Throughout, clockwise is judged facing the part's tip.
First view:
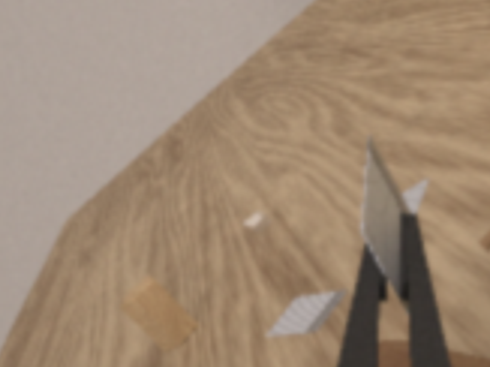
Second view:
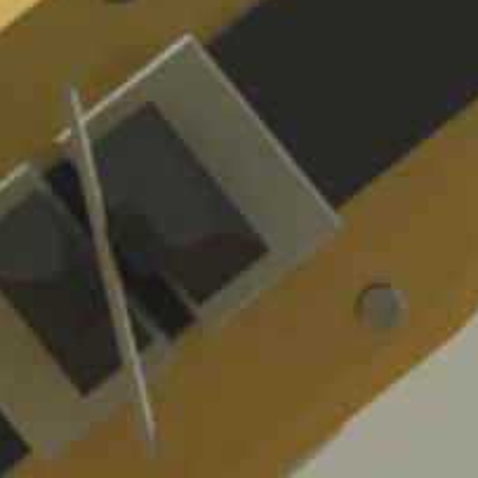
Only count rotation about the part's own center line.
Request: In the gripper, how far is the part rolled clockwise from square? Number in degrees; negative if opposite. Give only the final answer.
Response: 26
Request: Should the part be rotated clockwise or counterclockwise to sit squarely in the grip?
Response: Counterclockwise
